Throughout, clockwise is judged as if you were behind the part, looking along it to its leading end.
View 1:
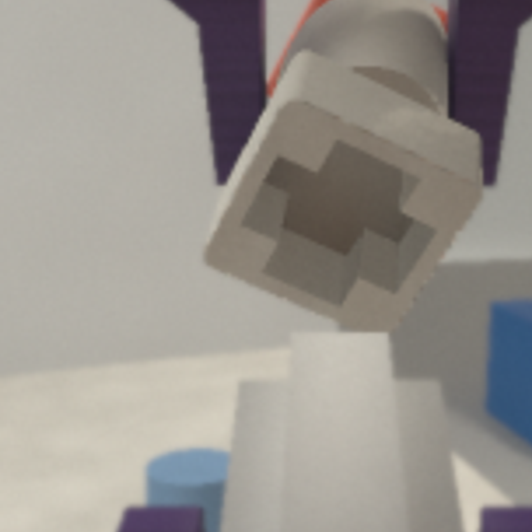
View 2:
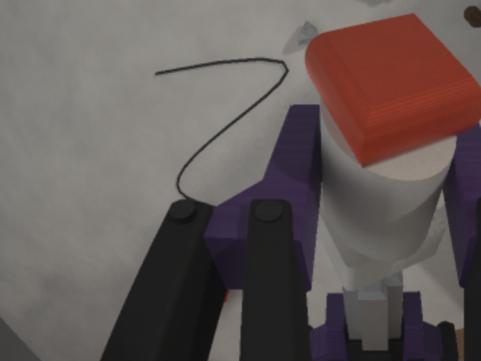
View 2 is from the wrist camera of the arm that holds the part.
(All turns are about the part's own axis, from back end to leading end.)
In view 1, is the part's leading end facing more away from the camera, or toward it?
toward
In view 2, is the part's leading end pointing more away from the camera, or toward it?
away
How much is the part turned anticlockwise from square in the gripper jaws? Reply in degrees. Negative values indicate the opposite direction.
26
